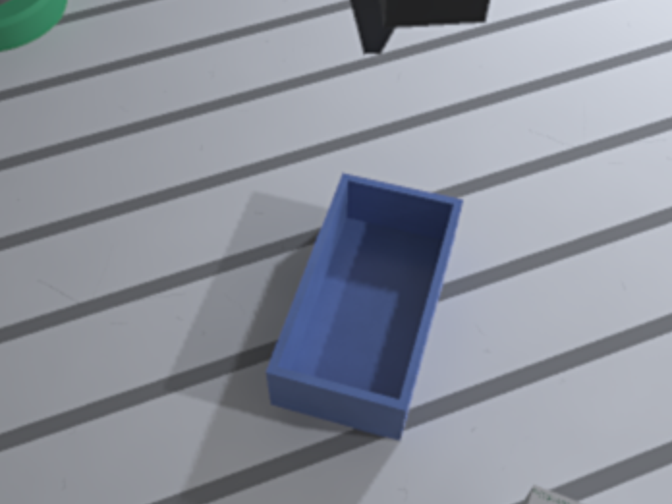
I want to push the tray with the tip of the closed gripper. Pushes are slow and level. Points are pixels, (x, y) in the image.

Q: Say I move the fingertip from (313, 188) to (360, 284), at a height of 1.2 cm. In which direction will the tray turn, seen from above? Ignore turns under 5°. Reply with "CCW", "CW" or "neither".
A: CW
